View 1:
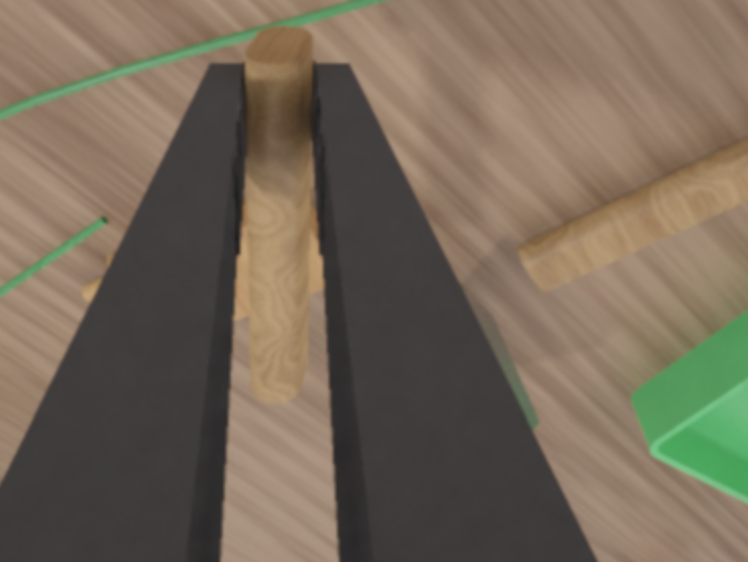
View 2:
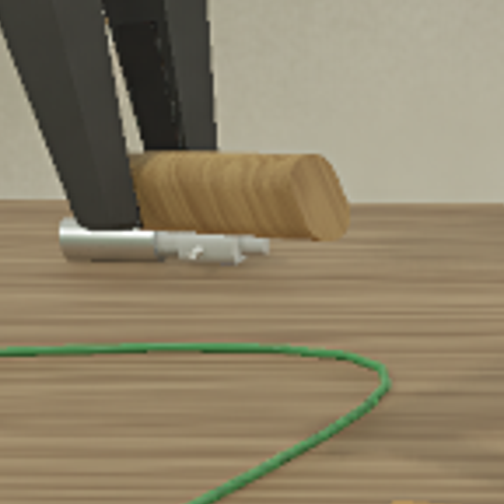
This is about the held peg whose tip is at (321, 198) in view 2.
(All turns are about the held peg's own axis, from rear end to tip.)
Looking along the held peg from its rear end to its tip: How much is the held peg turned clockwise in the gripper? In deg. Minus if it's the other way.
15
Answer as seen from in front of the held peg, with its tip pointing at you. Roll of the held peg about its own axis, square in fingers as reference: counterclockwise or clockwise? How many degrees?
counterclockwise, 15°
